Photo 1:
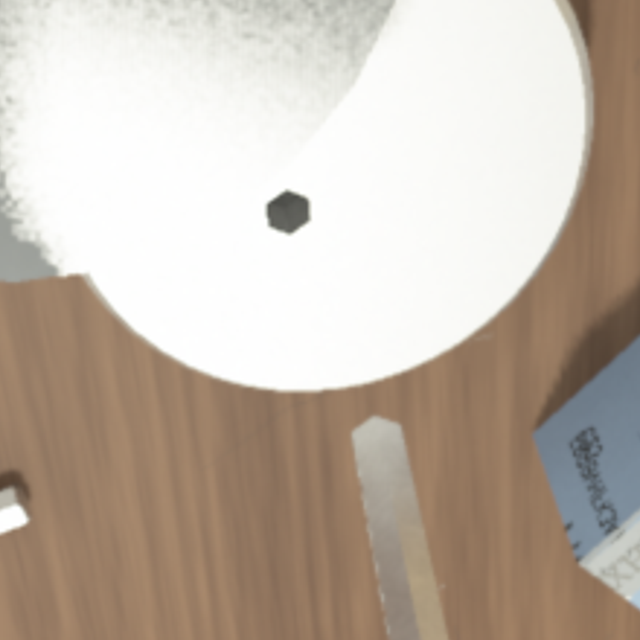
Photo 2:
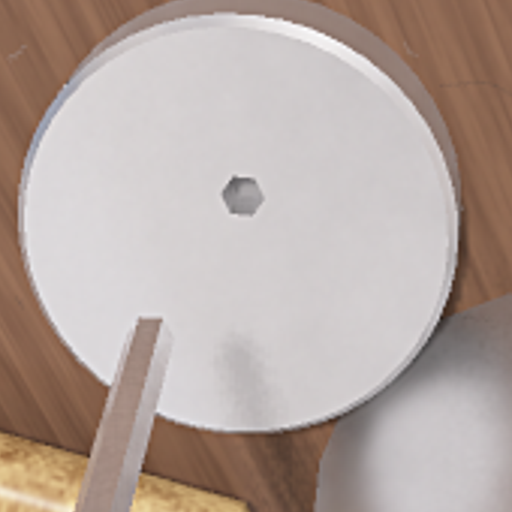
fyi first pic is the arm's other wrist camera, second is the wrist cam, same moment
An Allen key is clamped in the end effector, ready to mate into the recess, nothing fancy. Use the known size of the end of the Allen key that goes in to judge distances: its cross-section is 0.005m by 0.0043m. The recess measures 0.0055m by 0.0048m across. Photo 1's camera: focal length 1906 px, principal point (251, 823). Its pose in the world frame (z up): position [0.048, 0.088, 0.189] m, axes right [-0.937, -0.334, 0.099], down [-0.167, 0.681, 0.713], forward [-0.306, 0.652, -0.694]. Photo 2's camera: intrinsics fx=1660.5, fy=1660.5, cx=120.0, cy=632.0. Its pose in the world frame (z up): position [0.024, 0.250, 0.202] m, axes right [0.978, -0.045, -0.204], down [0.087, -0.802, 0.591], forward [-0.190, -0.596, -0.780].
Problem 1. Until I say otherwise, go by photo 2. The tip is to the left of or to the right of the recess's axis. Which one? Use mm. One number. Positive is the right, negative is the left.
-3.7

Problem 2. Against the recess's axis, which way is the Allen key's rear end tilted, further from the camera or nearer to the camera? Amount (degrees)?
further, 0.7°

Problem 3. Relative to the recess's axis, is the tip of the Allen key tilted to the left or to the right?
left

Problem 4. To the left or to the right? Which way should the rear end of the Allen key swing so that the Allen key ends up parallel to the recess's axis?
left

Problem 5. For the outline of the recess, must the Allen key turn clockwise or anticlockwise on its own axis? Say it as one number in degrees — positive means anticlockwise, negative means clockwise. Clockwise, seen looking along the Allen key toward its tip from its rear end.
-2.3

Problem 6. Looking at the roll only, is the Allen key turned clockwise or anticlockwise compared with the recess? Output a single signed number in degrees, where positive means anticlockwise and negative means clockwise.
2.3
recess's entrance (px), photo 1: (288, 212)
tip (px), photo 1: (376, 438)
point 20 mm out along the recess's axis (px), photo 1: (312, 316)
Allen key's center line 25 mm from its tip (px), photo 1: (411, 606)
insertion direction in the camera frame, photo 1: [-0.10, -0.71, 0.69]
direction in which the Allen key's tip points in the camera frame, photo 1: [-0.06, -0.68, 0.73]
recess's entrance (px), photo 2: (242, 196)
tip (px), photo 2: (151, 335)
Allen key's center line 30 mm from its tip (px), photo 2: (105, 496)
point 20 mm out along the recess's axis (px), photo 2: (216, 265)
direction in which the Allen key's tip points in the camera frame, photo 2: [0.15, -0.62, 0.77]
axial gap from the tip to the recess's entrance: 38.3 mm
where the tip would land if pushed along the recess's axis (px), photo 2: (210, 193)
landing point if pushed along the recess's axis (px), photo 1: (322, 224)

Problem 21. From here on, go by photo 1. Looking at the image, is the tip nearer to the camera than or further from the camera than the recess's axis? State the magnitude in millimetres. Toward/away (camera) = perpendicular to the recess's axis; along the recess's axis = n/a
further, 2.4 mm

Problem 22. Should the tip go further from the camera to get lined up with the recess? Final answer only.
no

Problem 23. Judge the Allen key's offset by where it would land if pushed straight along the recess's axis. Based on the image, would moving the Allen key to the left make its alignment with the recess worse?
No

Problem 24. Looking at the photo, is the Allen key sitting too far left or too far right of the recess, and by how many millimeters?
Too far right, 3.1 mm
